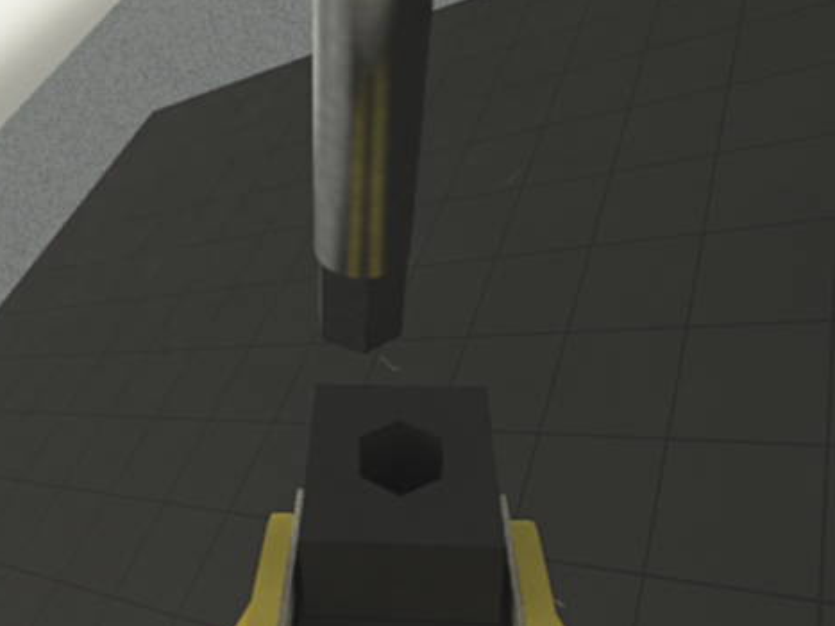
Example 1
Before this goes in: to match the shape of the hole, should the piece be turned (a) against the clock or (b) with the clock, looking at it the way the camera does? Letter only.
b
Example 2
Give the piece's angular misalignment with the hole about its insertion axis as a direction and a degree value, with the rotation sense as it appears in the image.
anticlockwise 9 deg
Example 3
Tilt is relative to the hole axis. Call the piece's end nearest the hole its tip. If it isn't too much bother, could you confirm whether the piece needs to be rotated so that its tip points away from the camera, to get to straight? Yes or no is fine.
No
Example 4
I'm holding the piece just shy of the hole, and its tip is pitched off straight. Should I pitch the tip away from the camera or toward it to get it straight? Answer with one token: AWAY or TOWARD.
TOWARD
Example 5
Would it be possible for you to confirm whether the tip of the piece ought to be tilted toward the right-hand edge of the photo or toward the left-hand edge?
It ought to be tilted toward the right-hand edge.
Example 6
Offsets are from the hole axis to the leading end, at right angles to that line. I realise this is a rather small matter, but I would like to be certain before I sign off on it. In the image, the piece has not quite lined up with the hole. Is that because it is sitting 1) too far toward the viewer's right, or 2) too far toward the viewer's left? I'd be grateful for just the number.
2
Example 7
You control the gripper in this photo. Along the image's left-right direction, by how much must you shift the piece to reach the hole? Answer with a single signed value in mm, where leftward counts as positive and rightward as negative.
-3.7 mm
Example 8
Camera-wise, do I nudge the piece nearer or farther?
nearer
